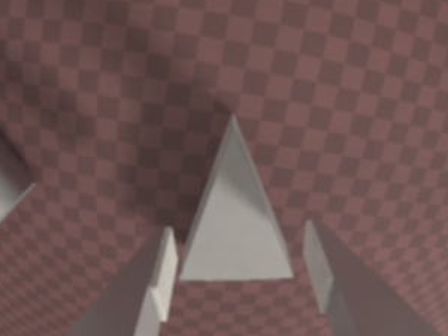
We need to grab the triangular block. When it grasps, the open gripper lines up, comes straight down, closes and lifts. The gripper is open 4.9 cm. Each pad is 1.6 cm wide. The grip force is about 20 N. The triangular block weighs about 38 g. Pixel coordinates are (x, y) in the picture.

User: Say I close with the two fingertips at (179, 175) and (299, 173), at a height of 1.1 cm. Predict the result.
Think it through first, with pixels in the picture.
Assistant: Way in: clear.
The fingers overlap it by 1.4 cm from their tips.
Width at the pads: 2.2 cm
Once gripped, the pads press on it about 20° from head-on.
Weight: about 38 g
Center of mass: (234, 222), 2.2 cm horizontally from the middle of where it's gripped
The pads can hold that.
Answer: It's held firmly, and lifts cleanly.
